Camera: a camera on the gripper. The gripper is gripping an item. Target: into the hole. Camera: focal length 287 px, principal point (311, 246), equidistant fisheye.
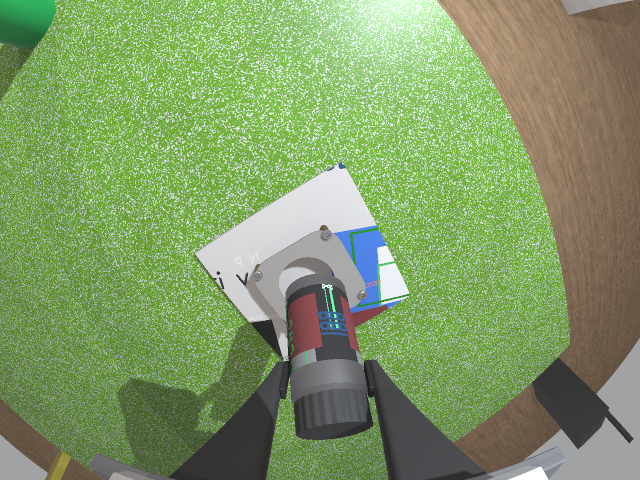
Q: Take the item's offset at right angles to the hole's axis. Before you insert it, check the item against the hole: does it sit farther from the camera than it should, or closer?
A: Closer

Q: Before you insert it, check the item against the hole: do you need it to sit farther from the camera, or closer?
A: Farther

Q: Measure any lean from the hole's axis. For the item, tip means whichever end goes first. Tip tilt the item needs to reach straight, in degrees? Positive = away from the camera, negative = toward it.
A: +20°

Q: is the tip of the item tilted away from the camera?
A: no
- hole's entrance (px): (307, 283)
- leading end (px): (315, 291)
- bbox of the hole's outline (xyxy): [278, 257, 335, 307]
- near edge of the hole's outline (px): (301, 257)
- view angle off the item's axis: 50°
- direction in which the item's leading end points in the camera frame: [-0.10, -0.65, 0.76]
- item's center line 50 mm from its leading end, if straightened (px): (332, 361)
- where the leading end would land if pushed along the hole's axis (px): (306, 255)
